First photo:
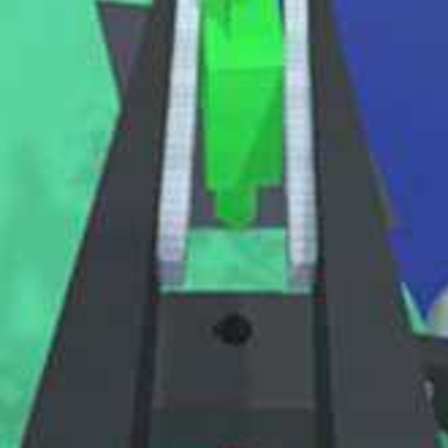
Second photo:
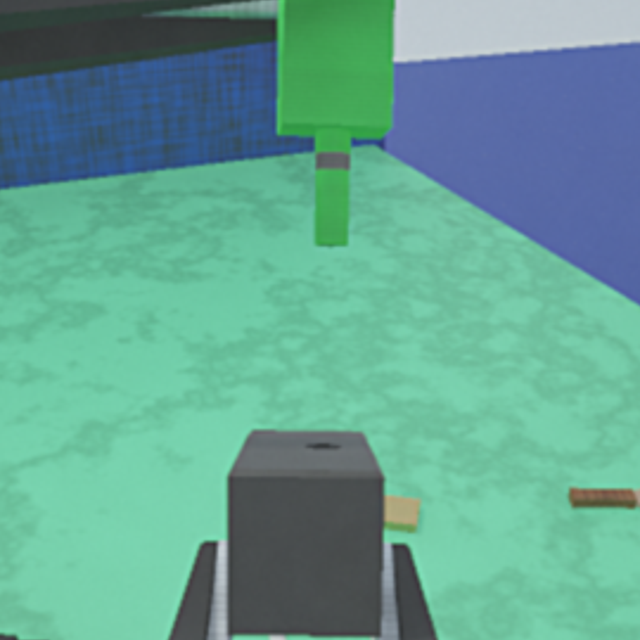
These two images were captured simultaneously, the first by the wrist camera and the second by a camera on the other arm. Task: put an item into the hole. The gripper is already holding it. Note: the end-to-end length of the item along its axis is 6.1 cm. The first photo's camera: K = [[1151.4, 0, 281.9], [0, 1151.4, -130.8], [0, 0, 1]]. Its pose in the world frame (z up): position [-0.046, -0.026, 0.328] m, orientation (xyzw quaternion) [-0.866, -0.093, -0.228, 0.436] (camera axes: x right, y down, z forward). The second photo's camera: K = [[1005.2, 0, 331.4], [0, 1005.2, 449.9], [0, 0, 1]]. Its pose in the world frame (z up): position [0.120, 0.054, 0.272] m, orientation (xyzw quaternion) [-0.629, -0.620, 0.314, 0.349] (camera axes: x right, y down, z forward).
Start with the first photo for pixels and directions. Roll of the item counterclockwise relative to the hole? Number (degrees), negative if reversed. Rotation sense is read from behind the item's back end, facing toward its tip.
+6
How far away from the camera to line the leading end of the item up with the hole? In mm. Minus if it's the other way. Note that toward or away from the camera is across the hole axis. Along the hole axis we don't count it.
-0.5
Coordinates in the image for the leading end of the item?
[238, 213]
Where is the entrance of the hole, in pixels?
[235, 329]
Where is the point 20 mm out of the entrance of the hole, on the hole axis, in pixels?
[237, 238]
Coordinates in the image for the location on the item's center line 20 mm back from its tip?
[240, 100]
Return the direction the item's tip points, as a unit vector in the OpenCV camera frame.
[-0.04, 0.80, 0.60]
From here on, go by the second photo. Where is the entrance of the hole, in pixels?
[323, 446]
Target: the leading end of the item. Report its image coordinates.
[331, 245]
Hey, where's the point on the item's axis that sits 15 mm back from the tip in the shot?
[333, 114]
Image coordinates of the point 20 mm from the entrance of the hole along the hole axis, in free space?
[326, 280]
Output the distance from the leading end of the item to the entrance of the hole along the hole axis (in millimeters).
24.1
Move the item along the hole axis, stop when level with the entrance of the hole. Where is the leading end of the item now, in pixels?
[327, 446]
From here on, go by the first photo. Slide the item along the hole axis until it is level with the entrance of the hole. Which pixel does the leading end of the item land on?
[235, 326]
